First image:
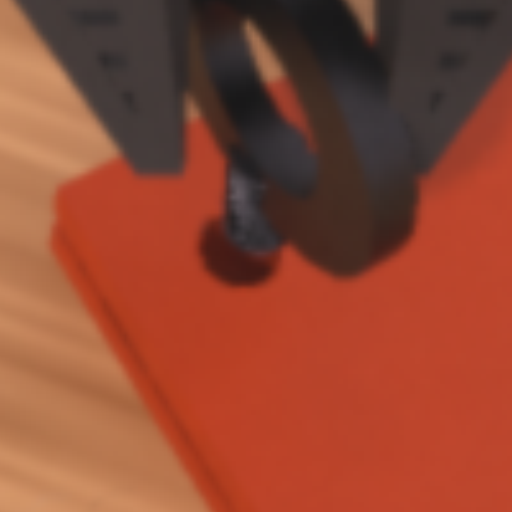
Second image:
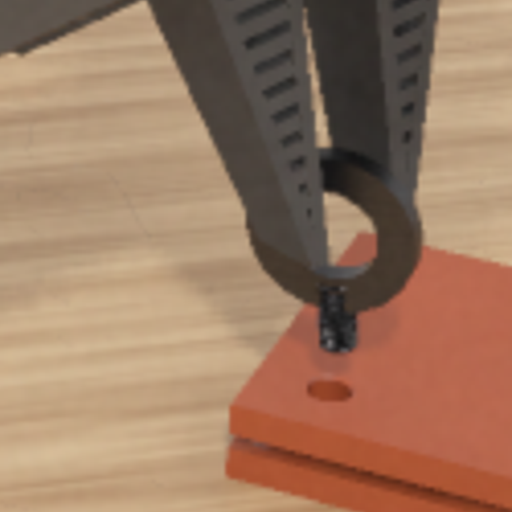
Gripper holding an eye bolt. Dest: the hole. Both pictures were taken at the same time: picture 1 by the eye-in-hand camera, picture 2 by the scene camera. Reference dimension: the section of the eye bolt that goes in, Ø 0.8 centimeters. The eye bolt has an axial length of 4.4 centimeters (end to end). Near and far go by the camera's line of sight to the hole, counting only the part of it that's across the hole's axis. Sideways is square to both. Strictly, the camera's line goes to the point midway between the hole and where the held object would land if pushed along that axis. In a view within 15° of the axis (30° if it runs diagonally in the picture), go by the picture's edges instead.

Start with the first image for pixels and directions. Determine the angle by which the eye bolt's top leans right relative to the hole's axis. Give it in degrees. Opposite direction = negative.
-7

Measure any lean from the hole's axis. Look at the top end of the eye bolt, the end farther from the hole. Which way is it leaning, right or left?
Left

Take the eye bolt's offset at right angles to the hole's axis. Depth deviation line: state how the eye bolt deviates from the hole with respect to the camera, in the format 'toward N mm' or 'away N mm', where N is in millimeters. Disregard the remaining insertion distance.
toward 2 mm
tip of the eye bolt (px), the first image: (259, 220)
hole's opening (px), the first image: (241, 247)
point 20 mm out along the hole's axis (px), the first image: (275, 170)
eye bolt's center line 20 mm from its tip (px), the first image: (274, 124)
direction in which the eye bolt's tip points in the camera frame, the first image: [-0.07, 0.38, 0.92]
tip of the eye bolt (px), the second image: (338, 344)
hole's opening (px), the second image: (329, 388)
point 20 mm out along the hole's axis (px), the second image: (337, 303)
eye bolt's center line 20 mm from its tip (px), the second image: (335, 258)
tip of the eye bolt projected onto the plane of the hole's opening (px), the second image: (334, 392)
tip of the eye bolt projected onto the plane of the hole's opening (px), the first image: (241, 260)
